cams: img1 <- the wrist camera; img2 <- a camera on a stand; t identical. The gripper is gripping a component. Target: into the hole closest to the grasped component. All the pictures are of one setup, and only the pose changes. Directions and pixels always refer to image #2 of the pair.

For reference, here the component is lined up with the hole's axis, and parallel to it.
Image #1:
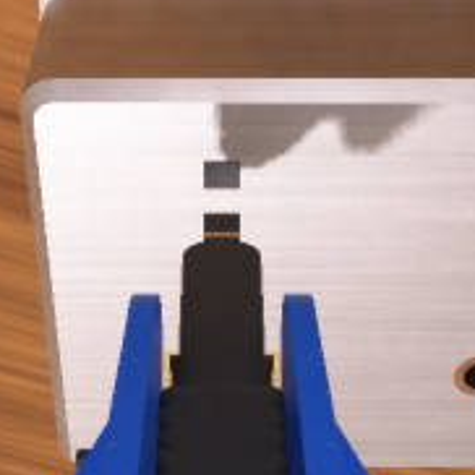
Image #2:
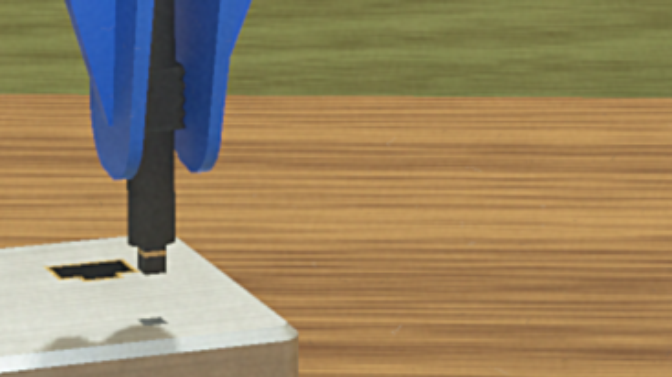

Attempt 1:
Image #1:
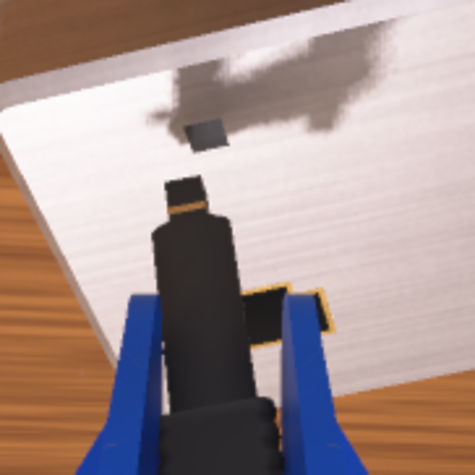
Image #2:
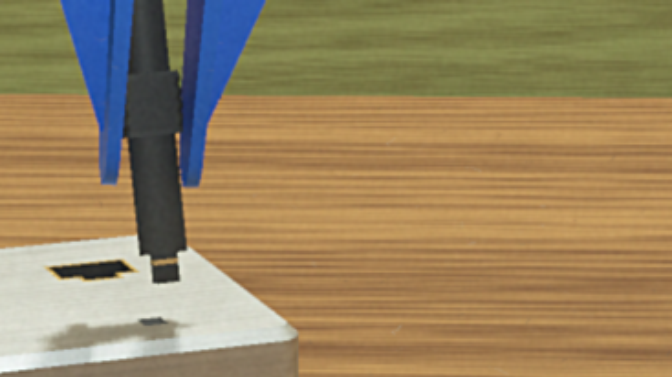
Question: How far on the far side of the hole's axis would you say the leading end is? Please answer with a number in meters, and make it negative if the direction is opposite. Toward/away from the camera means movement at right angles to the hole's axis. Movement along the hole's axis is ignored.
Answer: 0.0013
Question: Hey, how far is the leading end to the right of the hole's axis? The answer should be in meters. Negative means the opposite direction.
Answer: 0.0022
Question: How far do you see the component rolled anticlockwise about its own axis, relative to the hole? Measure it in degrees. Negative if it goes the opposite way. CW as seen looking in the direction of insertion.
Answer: -4
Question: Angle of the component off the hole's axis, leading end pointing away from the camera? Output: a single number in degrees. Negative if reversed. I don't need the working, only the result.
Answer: -13
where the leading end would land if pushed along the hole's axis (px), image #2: [166, 318]

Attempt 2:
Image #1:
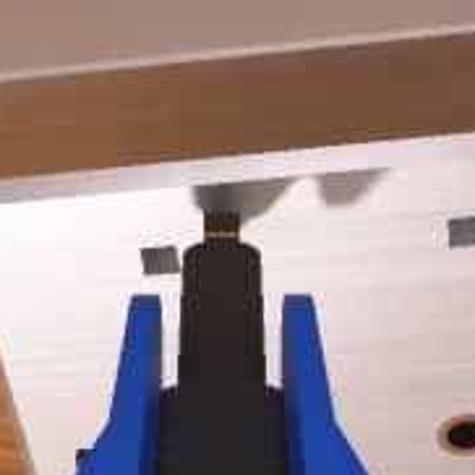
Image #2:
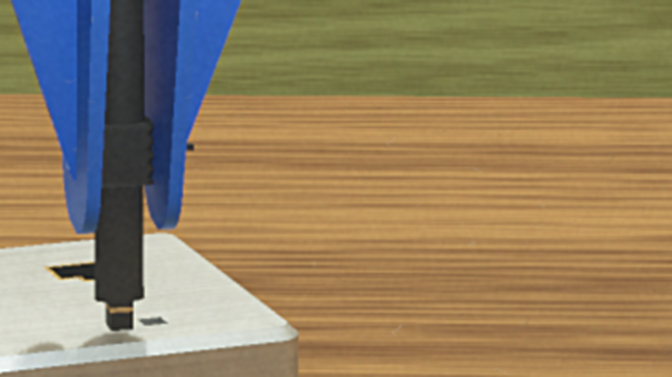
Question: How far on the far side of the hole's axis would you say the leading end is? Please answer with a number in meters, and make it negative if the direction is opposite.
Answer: -0.0066
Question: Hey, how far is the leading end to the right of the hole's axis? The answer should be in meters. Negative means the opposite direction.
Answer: -0.0049
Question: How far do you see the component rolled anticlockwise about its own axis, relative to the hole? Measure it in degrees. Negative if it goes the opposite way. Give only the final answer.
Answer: -6
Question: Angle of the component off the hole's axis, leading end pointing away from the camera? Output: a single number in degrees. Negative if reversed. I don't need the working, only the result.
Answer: -1
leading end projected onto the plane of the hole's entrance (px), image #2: [119, 334]

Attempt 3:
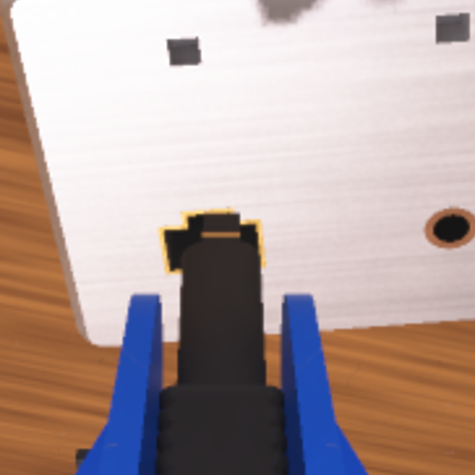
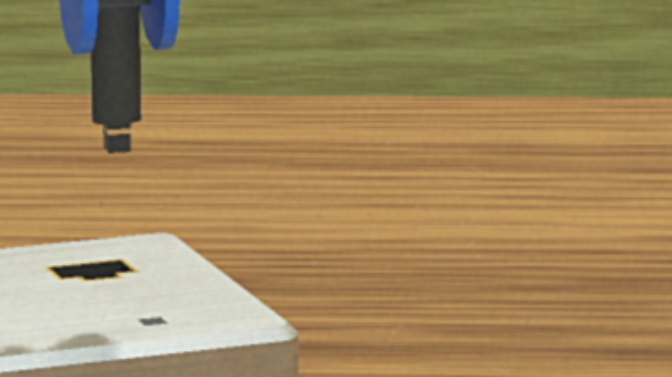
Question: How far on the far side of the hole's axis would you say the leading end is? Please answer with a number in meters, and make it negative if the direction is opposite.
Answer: 0.0026
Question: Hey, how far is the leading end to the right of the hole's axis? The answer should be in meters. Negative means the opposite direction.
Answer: -0.0049
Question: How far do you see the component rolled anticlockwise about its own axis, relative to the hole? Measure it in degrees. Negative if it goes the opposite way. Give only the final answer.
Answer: -6
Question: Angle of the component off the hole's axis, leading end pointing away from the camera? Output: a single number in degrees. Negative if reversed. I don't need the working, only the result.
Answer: 0
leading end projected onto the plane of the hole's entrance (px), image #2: [119, 316]

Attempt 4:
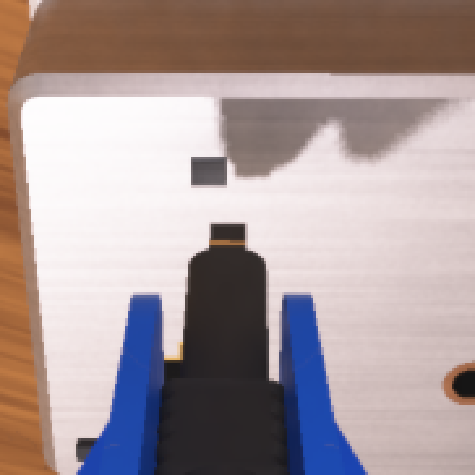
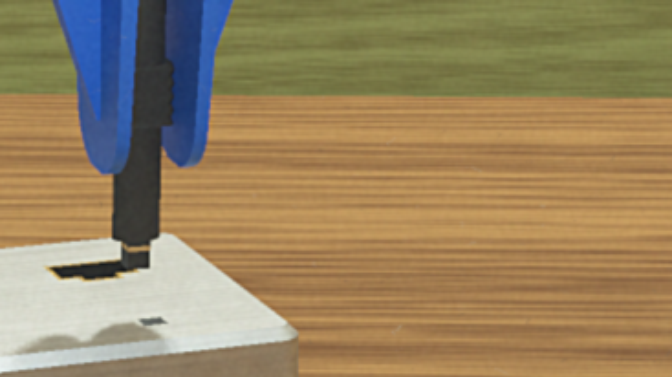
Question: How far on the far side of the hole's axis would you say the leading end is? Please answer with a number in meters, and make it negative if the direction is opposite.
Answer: 0.0011
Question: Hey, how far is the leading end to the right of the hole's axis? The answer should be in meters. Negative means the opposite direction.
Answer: -0.0025
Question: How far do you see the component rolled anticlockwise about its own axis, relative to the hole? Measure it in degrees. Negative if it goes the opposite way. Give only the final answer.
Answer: 0
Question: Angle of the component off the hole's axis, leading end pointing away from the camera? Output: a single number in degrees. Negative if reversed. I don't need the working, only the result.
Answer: 1
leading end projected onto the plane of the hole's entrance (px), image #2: [136, 319]

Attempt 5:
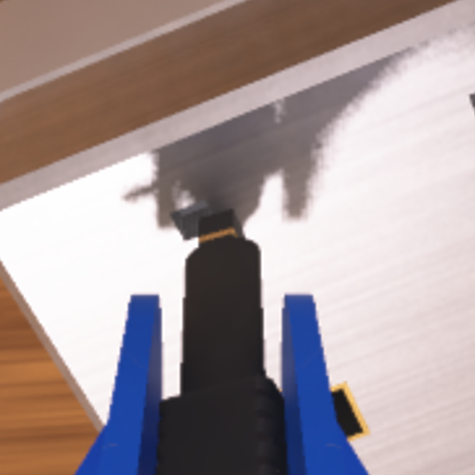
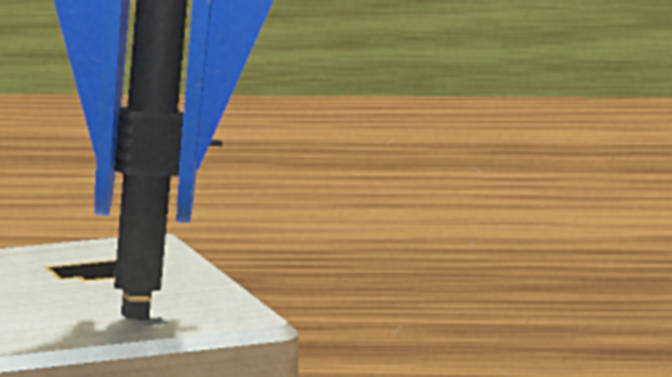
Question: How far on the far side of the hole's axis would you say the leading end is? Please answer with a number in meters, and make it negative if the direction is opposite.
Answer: 0.0005
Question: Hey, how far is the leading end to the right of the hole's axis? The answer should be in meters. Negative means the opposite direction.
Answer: -0.0026
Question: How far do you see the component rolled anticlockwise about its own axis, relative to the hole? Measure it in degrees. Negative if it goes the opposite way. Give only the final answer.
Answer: -1
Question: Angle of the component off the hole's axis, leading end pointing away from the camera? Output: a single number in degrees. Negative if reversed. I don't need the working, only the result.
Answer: -6
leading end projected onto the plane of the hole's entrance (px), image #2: [135, 320]
